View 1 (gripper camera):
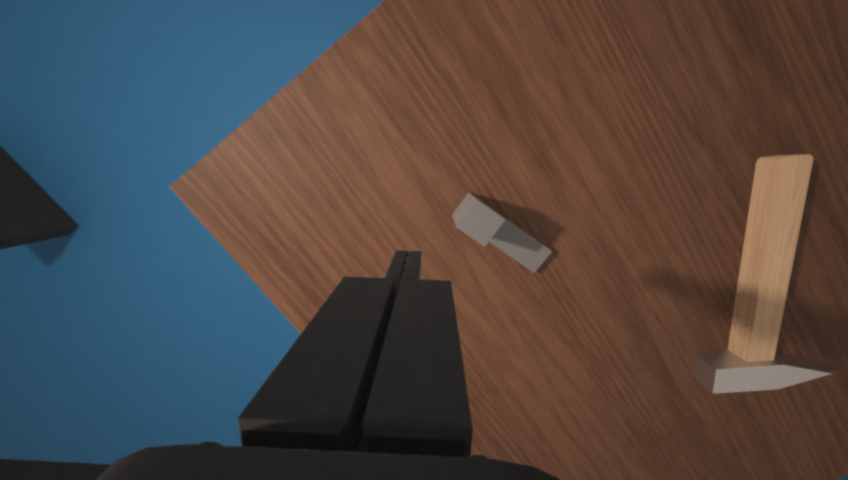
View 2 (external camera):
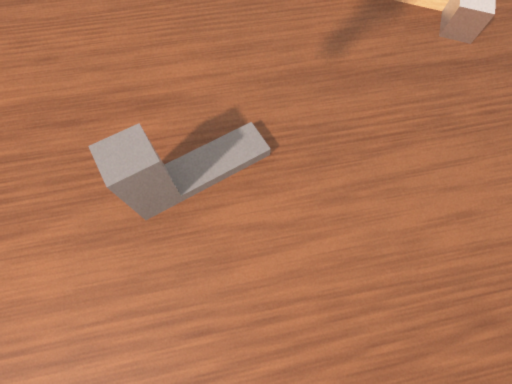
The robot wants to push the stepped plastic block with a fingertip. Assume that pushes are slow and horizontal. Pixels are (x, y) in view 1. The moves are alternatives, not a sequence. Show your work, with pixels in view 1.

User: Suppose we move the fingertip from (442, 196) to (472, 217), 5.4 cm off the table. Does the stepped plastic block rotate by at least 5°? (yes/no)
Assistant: Center of mass: (487, 224)
The line of the push goes through the center of mass.
That leaves almost no lever to turn it.
Answer: no

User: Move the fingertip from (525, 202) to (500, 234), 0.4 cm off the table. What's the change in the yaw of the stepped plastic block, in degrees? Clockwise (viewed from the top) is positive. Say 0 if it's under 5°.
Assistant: Center of mass: (487, 224)
Looking along the push, its line passes 2.3 cm left of the center of mass.
Pushing on the left turns it clockwise.
Answer: 28

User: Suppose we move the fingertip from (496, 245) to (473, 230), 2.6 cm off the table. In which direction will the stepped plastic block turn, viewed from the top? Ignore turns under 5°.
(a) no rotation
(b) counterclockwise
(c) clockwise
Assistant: Center of mass: (487, 224)
Looking along the push, its line passes 1.2 cm left of the center of mass.
Pushing on the left turns it clockwise.
Answer: c
